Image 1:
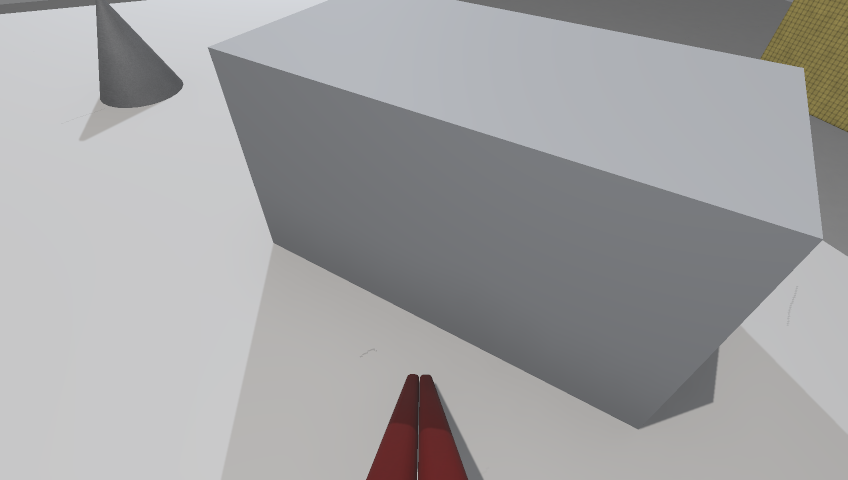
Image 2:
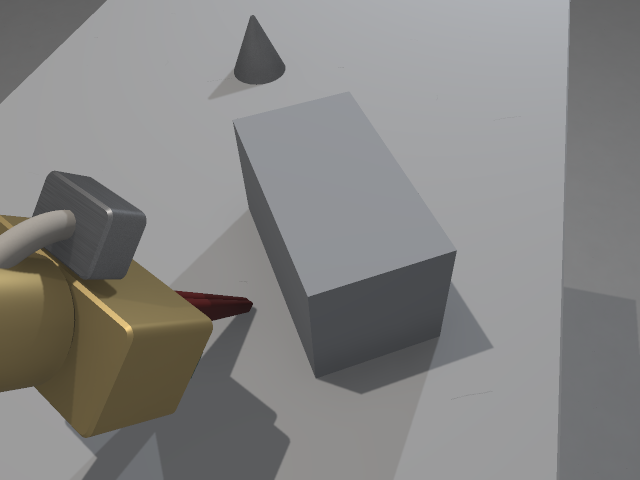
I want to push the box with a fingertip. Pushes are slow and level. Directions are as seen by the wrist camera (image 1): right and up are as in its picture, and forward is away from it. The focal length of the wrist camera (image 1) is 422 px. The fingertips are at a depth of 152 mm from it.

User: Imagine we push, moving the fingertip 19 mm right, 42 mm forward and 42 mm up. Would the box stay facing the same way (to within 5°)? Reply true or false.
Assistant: true

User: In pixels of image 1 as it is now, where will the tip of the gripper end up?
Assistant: (461, 263)
